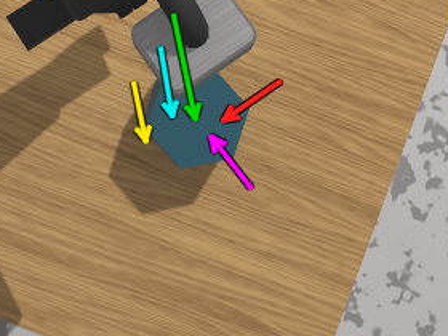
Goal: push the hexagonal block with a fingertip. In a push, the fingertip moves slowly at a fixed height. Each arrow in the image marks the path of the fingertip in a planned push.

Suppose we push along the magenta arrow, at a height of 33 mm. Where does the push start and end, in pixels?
From (250, 187) to (211, 137)

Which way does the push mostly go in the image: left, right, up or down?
up

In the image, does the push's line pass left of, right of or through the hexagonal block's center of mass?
Through it

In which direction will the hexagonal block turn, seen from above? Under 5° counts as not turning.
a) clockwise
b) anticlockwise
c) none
c
